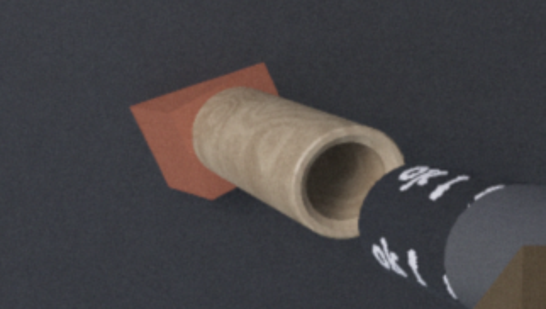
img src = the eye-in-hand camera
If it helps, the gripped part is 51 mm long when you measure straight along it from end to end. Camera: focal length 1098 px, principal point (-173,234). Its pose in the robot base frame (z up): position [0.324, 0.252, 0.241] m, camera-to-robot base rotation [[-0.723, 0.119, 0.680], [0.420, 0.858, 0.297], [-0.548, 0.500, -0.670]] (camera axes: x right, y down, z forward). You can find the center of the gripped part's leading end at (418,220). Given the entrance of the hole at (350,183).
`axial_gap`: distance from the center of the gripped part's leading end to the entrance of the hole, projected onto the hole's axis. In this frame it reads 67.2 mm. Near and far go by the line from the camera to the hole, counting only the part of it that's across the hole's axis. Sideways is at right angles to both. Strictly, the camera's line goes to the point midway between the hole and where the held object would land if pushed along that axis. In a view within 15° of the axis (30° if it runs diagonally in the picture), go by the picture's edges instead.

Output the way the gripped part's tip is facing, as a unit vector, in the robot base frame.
[0.60, 0.18, -0.78]

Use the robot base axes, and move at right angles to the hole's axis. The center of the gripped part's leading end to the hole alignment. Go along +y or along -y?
+y

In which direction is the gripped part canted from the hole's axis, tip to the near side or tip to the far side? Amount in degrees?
Far side, 6.0°

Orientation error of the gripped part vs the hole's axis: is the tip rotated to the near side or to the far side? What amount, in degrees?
Far side, 6.0°

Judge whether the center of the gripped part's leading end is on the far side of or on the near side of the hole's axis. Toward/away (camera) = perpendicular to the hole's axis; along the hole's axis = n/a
Near side

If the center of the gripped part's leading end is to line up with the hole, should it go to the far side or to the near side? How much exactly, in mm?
Far side, 26 mm

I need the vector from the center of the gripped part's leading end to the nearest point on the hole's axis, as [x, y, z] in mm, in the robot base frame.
[-14.6, 19.3, -10.3]

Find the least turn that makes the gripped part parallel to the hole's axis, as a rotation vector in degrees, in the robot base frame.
[-5, -2, -4]

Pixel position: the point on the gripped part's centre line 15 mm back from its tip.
(482,242)

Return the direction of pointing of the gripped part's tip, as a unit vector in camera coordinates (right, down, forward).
[0.07, -0.17, 0.98]

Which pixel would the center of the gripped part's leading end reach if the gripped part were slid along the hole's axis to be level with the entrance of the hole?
(221,128)
